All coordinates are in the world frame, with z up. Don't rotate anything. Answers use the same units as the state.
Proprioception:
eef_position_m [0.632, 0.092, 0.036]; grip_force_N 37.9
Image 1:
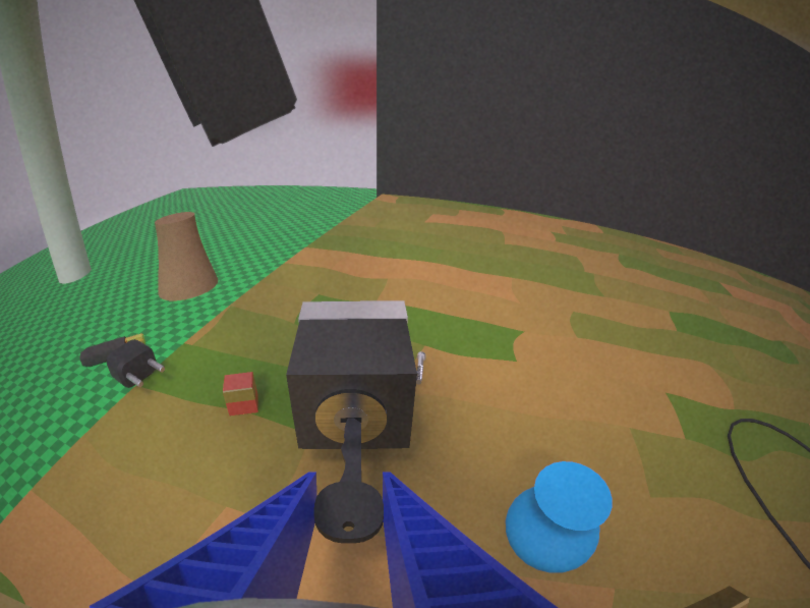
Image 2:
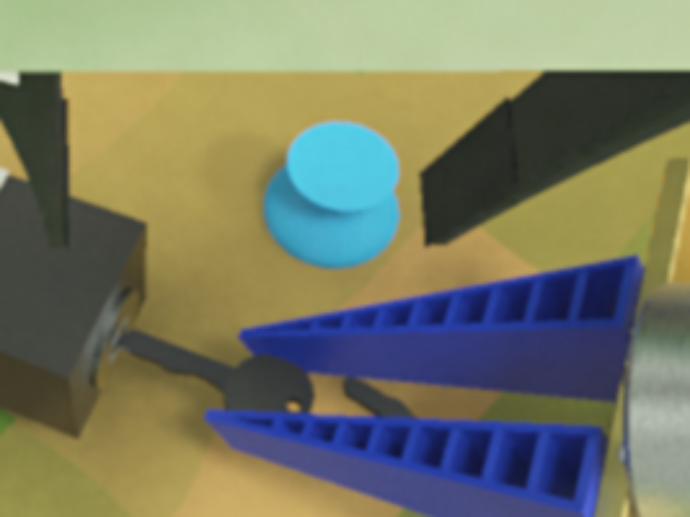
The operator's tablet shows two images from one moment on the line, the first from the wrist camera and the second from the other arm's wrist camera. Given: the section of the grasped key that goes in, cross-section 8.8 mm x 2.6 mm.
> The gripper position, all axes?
[0.632, 0.092, 0.036]

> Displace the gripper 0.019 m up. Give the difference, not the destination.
[0.000, 0.000, 0.019]
